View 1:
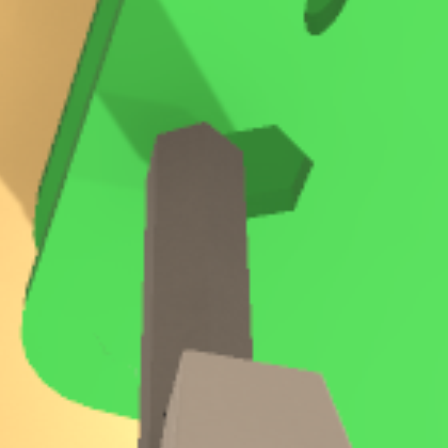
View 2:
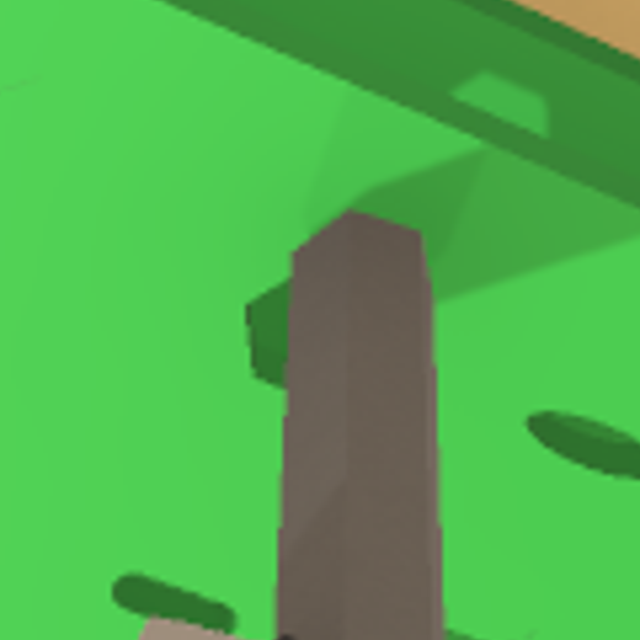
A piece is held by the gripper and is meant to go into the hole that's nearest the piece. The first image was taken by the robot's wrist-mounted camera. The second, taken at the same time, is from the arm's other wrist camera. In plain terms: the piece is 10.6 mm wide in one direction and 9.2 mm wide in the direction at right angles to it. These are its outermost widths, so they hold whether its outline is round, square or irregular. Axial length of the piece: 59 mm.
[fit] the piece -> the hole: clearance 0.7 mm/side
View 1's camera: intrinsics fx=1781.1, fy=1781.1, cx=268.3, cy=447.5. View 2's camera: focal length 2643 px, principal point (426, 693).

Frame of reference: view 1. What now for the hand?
Turn the piece 6° clockwise, as seen from its tail end. Shift the piece 0.65 cm right and 0.24 cm away from the camera. Then push it straight in.
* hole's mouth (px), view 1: (256, 173)
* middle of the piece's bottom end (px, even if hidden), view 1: (194, 161)
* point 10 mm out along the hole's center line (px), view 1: (259, 224)
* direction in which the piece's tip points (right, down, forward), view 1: [-0.04, -0.65, 0.76]
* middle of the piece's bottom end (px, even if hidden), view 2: (363, 269)
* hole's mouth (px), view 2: (321, 336)
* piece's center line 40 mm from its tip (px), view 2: (361, 617)
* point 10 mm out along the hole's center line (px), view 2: (322, 413)
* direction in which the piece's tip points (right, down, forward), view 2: [-0.02, -0.63, 0.77]
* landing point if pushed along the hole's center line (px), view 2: (362, 260)
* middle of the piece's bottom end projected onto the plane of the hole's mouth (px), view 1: (194, 155)
